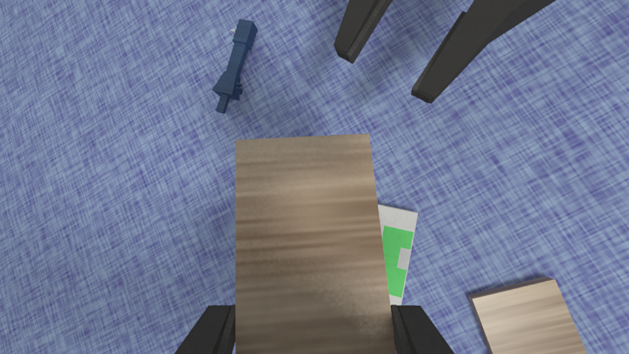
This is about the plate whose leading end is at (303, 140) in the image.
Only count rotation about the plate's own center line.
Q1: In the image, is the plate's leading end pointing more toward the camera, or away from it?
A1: away

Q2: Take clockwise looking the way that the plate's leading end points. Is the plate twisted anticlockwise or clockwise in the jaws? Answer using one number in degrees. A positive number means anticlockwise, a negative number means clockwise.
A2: -2.5
